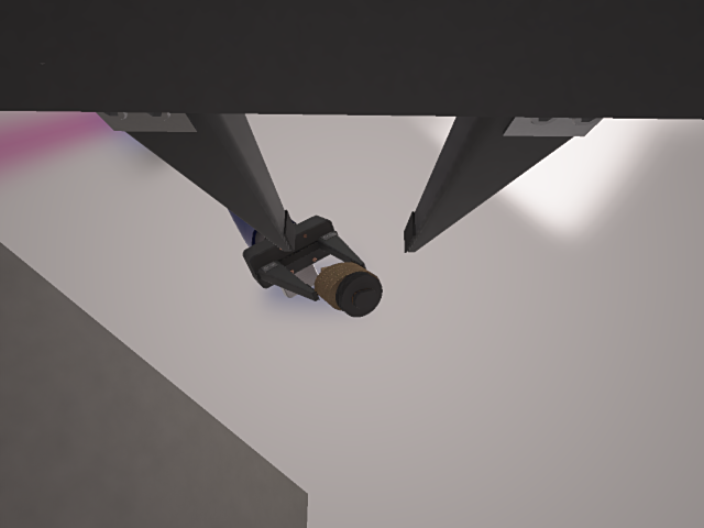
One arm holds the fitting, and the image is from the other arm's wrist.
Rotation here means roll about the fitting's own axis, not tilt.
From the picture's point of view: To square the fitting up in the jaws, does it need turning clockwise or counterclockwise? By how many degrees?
counterclockwise, 18.2 deg

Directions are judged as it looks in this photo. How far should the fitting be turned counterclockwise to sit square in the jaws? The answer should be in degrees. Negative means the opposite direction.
+18.2

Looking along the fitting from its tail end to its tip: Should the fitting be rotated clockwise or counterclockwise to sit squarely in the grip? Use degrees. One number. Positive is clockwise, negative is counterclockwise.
+18.2

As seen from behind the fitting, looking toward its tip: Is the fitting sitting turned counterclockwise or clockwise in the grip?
counterclockwise
